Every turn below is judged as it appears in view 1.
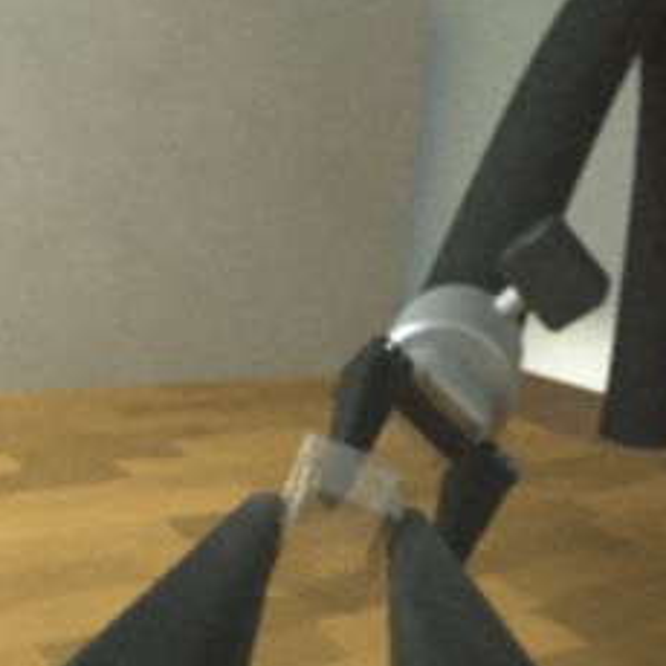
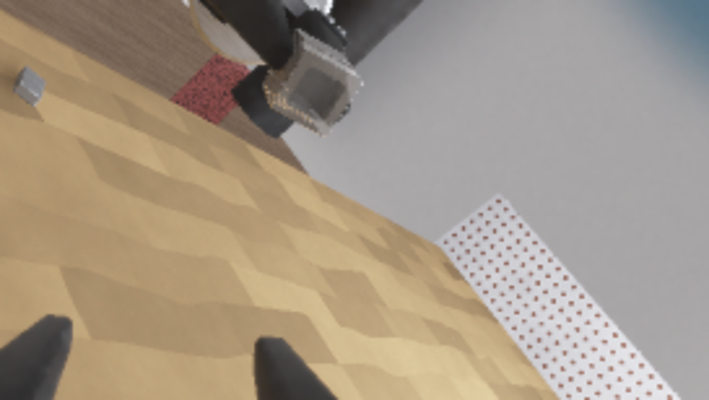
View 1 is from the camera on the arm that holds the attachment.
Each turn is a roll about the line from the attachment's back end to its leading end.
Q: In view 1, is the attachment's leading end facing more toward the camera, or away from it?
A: Away
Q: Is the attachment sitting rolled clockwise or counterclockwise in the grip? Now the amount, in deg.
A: Clockwise, 15°
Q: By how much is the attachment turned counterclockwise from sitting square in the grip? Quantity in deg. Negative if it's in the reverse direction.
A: -15
